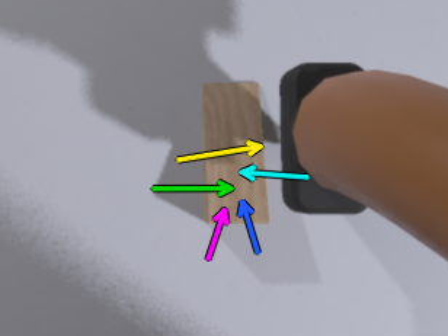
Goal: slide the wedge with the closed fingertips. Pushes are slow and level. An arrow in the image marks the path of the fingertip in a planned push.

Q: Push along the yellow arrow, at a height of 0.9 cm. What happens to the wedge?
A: It slides, and turns clockwise by about 35° (seen from above).
